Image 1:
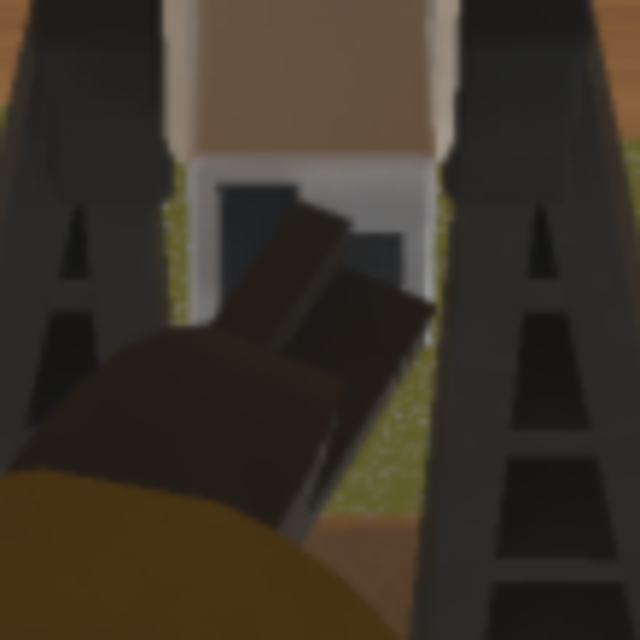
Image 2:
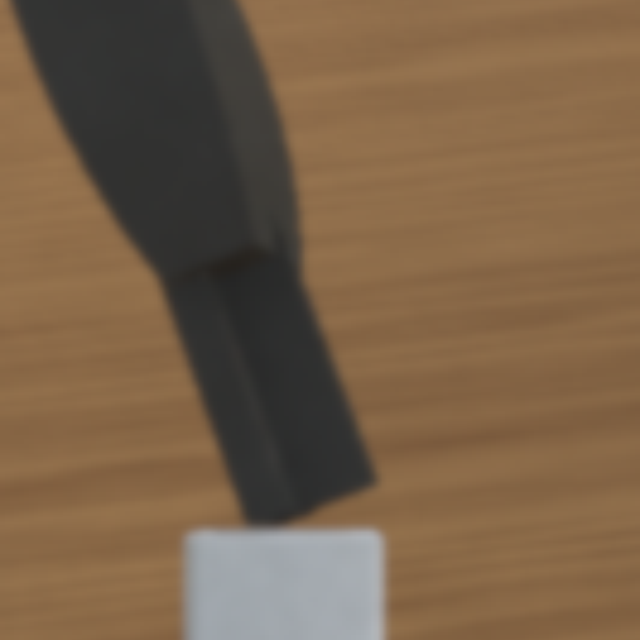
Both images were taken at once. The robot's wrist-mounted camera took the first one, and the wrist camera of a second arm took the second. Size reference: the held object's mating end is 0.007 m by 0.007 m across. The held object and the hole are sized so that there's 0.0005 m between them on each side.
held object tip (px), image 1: (357, 291)
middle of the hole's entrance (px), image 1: (311, 259)
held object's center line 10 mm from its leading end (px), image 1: (275, 415)
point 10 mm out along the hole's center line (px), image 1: (311, 405)
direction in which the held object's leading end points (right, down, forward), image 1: [0.41, -0.53, 0.75]
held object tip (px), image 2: (319, 507)
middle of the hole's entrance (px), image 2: (284, 531)
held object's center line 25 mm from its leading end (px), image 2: (171, 102)
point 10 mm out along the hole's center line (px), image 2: (284, 352)
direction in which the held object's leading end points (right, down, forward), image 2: [0.34, 0.92, -0.21]
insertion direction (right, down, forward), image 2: [0.00, 0.99, -0.15]
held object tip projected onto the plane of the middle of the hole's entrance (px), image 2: (319, 531)
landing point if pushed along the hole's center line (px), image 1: (356, 272)
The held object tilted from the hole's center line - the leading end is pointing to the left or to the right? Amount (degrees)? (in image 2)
right, 20.0°
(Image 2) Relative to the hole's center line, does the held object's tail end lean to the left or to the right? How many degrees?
left, 20.0°
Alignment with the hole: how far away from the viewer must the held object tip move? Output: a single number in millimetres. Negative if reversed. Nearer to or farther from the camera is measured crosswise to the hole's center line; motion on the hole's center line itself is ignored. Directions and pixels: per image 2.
+0.7
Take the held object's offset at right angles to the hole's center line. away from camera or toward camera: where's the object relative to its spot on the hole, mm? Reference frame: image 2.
toward camera, 0.7 mm
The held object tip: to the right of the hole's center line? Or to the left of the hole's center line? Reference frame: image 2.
right
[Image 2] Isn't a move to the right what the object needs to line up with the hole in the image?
No
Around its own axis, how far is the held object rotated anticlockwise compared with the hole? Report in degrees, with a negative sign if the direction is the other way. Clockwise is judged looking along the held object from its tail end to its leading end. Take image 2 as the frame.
-12.6
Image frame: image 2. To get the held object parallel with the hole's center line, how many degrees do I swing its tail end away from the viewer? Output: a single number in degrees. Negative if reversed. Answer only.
-4.2
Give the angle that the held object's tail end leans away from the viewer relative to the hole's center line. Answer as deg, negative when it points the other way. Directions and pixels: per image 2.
+4.2
